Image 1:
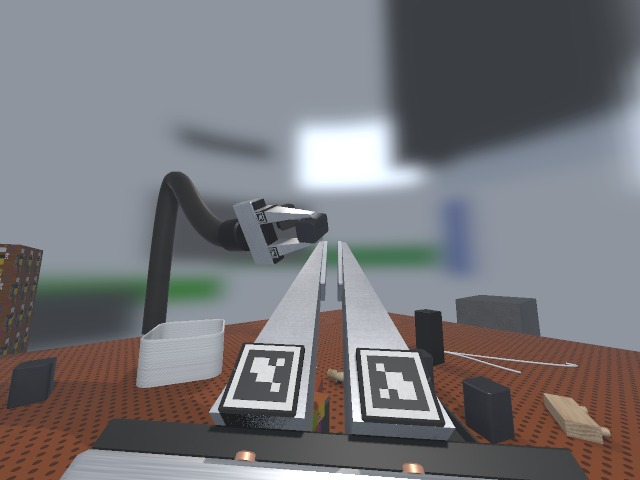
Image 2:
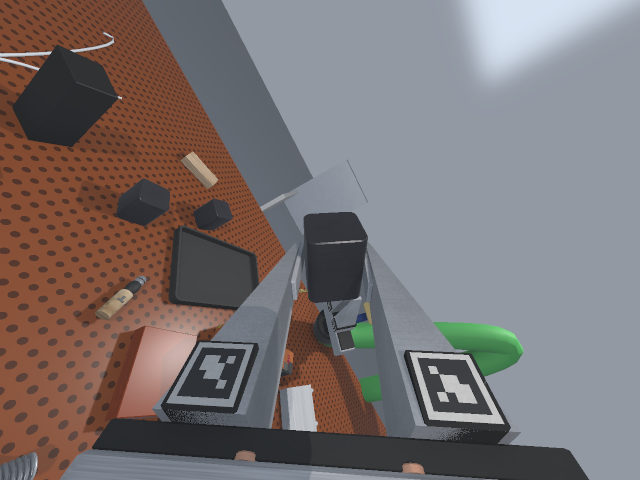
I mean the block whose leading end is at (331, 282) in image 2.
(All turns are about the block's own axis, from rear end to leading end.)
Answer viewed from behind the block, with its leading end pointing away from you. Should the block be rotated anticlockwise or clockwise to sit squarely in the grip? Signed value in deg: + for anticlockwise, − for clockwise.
-10
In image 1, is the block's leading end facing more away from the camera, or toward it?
toward
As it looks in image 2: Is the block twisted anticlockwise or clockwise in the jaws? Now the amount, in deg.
10 deg anticlockwise
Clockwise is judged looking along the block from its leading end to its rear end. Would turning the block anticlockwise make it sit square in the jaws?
yes
